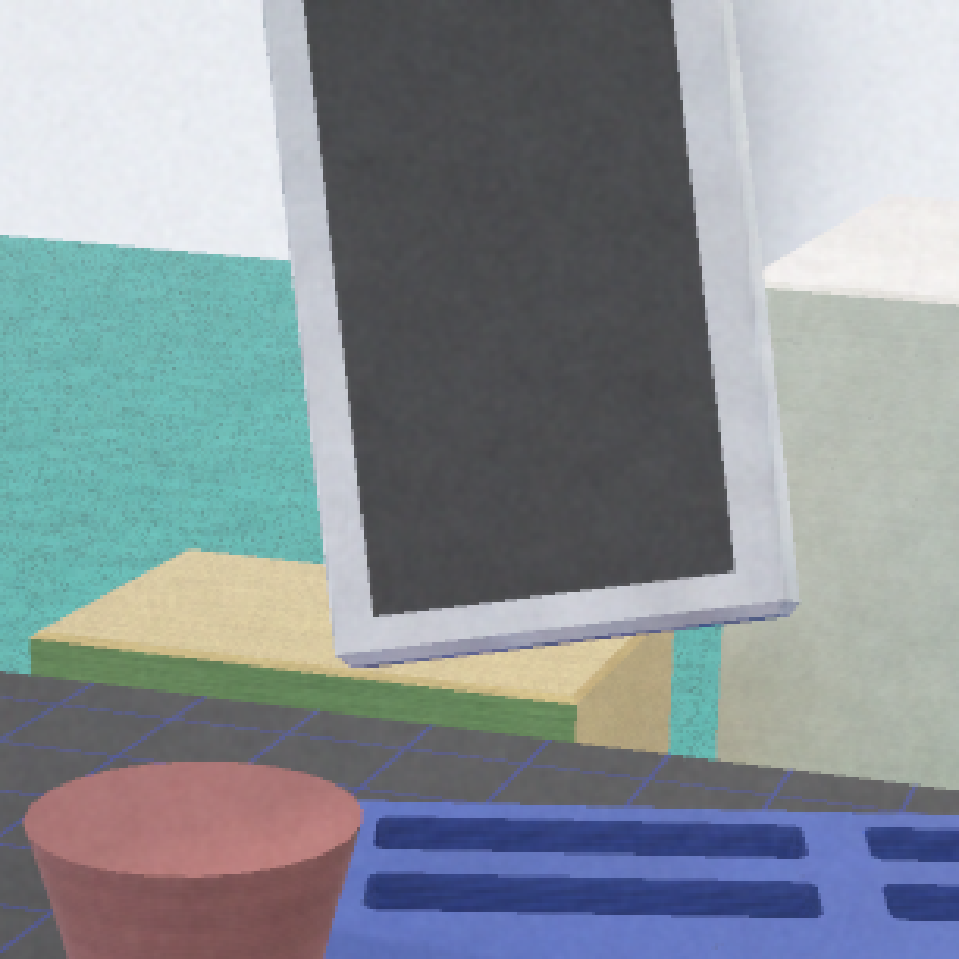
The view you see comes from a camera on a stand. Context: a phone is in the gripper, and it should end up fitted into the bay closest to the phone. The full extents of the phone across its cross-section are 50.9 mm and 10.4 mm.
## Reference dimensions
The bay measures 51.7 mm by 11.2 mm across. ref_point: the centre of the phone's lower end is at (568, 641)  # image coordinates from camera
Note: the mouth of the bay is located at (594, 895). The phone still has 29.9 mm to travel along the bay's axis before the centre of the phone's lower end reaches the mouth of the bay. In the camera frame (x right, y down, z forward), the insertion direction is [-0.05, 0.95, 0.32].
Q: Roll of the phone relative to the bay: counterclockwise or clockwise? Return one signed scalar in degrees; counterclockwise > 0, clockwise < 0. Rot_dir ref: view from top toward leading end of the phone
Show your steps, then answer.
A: Across its leading end, its midline runs from (360, 667) to (783, 615)
Matched to the bay, that would run from (349, 666) to (786, 617)
So it's rolled about 13° clockwise
Answer: -13
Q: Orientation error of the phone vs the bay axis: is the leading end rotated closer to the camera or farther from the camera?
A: closer
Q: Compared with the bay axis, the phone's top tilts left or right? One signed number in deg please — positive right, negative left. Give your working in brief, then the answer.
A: Leading end at (568, 641)
50 mm back along its center line: (517, 189)
If it were straight, that would be at (582, 179)
The difference has a component of 67.6 px left
At about 9.4 px/mm, that's 67.6 / 9.4 = 7.2 mm
Its top leans asin(7.2 / 50) = 8° that way, so its leading end points right
Answer: -8
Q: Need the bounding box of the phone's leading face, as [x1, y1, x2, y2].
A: [349, 614, 789, 667]
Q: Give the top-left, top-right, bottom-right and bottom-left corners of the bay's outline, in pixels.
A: (367, 872), (816, 881), (825, 919), (361, 909)
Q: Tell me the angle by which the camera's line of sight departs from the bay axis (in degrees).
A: 68
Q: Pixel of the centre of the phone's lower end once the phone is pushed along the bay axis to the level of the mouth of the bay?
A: (561, 895)
